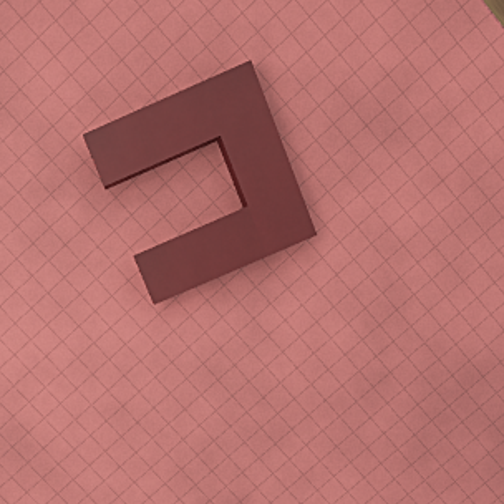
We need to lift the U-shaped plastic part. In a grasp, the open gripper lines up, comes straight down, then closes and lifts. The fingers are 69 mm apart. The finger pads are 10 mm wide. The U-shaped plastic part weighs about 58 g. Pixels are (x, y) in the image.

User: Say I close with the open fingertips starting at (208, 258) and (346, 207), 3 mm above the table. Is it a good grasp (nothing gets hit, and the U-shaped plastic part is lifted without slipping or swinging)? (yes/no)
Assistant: no
